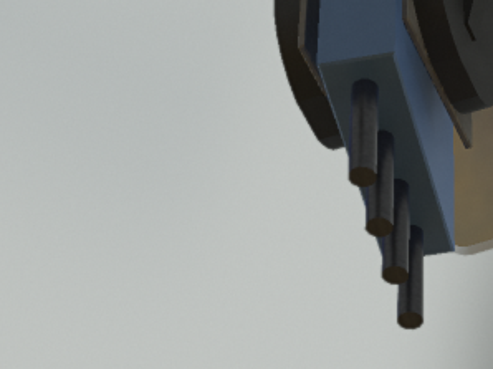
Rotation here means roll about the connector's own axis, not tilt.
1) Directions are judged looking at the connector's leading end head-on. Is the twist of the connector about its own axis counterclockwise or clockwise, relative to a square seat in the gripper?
clockwise

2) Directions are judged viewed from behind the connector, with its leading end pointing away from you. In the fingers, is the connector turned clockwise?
no

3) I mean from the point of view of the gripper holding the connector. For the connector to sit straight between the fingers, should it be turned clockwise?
yes
